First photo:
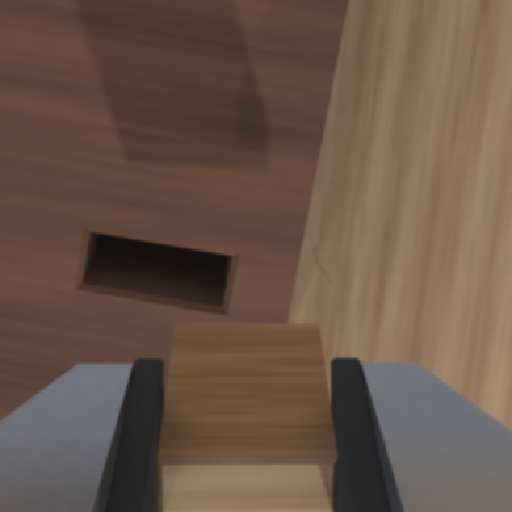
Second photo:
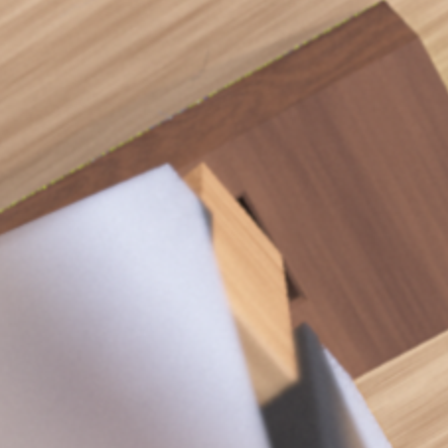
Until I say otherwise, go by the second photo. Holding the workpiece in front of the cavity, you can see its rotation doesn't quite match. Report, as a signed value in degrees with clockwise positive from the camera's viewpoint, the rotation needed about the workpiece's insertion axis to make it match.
+10.1 degrees
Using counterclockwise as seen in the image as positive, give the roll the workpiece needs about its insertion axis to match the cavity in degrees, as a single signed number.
-10.1
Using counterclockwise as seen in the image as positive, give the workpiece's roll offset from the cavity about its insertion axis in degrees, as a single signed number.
10.1
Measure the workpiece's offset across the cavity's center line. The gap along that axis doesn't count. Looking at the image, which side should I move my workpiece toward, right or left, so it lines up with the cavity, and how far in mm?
Right, 2 mm
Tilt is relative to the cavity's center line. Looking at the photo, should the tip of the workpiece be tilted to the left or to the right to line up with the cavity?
To the left.
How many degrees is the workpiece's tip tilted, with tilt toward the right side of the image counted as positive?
2.1°
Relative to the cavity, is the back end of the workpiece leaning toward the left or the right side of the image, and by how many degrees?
Toward the left side, 2.1 degrees
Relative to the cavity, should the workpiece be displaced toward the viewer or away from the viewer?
Away from the viewer
